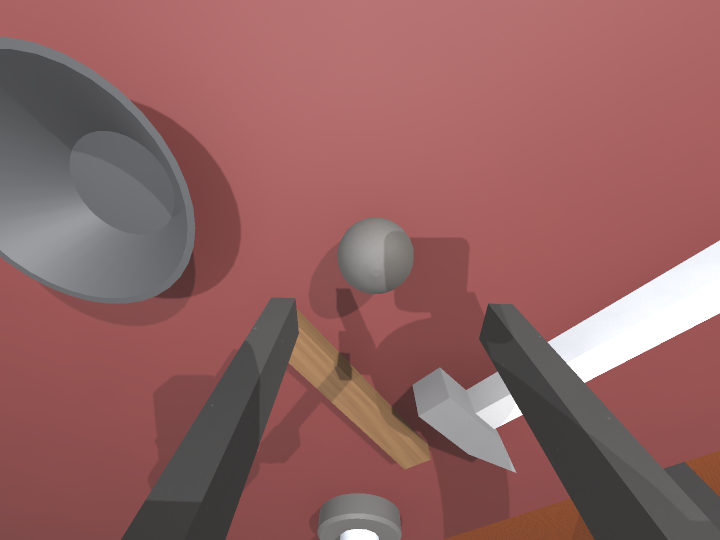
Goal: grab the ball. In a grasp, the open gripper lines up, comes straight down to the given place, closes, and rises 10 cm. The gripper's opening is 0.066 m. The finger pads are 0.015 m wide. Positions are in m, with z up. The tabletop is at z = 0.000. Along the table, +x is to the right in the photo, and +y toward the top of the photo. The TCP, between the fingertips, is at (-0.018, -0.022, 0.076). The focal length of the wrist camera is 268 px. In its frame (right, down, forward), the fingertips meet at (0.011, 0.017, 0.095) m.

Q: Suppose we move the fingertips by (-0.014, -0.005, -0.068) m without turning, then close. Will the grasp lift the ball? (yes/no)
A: yes

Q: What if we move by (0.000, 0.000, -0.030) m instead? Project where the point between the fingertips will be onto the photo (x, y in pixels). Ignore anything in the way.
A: (384, 279)

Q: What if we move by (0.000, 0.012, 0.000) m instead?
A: (391, 288)

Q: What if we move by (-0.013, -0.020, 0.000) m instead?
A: (354, 361)

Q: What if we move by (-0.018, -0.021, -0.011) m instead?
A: (342, 343)

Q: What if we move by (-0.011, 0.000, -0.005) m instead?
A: (358, 309)

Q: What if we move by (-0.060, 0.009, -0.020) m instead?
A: (242, 270)

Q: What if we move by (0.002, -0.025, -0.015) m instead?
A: (388, 345)

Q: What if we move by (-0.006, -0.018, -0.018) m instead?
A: (370, 326)
